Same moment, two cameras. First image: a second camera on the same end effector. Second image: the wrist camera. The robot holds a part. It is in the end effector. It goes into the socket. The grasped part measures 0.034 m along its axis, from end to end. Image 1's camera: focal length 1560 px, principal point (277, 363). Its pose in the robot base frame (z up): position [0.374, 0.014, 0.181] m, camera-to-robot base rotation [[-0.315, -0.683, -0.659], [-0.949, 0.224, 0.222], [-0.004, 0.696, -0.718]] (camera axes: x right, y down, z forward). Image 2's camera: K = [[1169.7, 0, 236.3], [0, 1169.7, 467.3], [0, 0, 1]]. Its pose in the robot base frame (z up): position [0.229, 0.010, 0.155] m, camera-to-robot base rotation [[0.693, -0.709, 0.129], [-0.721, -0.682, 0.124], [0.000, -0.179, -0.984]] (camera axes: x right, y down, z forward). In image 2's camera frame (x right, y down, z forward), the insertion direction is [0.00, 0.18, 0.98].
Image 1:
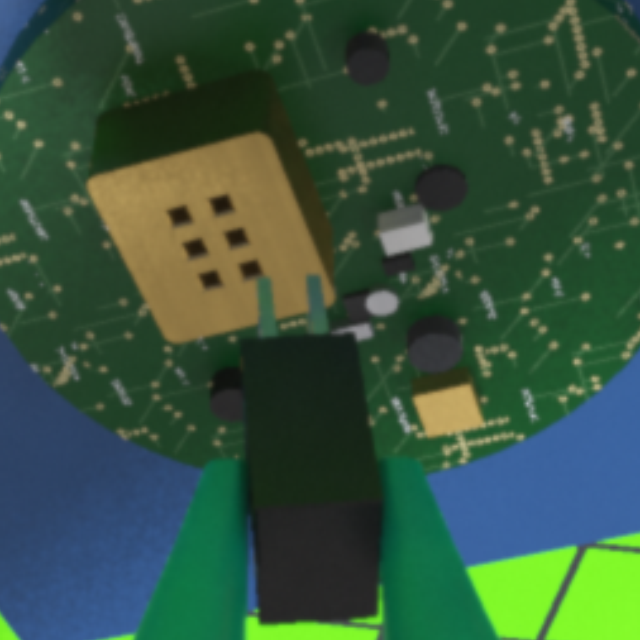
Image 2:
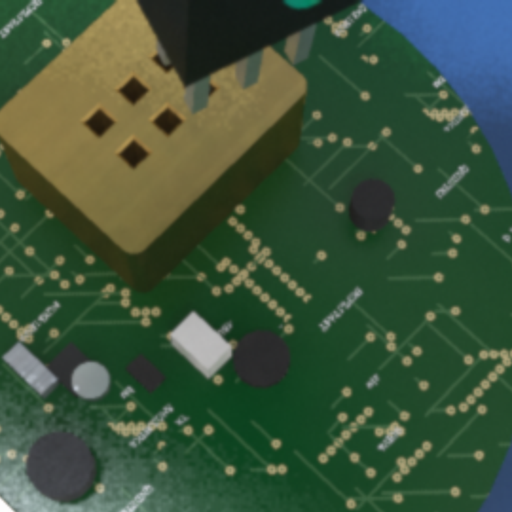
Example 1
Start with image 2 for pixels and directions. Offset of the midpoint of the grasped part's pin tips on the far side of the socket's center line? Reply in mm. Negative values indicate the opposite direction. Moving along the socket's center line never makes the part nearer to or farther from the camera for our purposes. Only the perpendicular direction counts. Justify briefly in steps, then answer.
Image 2: leading end at (232, 54), socket at (150, 103)
Image 1: leading end at (288, 319), socket at (214, 244)
Let g be the gap along the axis, d the offset away from image 2's camera, and s the offset to the right in image 2
s ≈ 8.3 mm
In image 2 it looks 3.2 mm out along the axis: 0.47 g + 0.88 d - 0.06 s = 3.2
In image 1 it looks 7.4 mm out along the axis: 0.64 g - 0.25 d - 0.73 s = 7.4
Solving: g = 18.8 mm, d = -5.8 mm
Final answer: -5.8
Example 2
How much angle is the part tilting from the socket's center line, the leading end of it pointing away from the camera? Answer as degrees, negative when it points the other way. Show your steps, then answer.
If it were straight, the part would be seen about 30° from end-on
It's seen about 27° from end-on
Its tail end leans 30 - 27 = 3° nearer to the camera, so its leading end points further from the camera
Final answer: 3
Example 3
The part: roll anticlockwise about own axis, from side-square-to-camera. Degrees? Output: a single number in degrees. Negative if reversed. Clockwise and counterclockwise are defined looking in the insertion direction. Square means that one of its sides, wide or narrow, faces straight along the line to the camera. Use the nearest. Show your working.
Across its leading end, its midline runs from (174, 82) to (289, 26)
Square to the camera, that would run from (167, 45) to (297, 63)
So it's rolled about 35° anticlockwise
Final answer: 35
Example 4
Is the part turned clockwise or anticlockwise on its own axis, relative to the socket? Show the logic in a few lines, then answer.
Across its leading end, its midline runs from (174, 82) to (289, 26)
Matched to the socket, that would run from (186, 98) to (277, 11)
So it's rolled about 17° clockwise
Final answer: clockwise
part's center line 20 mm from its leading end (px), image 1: (305, 455)
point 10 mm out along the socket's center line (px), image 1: (211, 301)
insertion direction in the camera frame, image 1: [0.00, -0.70, 0.72]
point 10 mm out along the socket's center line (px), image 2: (142, 53)
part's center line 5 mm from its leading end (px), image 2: (236, 26)
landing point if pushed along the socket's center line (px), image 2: (233, 148)
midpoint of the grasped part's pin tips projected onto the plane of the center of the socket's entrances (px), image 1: (288, 208)
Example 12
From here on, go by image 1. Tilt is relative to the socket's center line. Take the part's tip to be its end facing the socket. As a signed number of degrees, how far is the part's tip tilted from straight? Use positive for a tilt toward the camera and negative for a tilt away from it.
-2°
